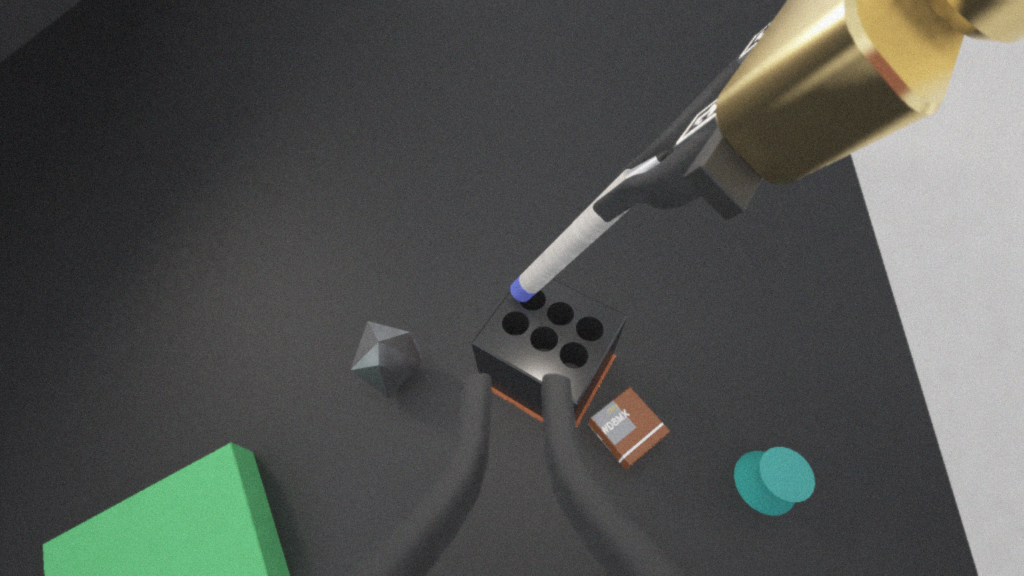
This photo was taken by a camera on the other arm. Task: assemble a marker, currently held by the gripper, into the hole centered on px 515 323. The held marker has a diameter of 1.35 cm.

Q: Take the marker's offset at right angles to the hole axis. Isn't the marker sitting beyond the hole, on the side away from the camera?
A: Yes
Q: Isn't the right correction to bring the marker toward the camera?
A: Yes
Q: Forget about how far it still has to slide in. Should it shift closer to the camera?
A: Yes
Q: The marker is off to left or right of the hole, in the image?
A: Right
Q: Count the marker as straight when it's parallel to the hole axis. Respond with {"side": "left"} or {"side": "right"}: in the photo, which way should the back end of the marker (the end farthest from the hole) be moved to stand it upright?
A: {"side": "left"}
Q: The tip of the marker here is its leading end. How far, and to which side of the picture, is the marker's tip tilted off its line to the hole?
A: 30.1° to the left
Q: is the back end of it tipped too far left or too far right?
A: right
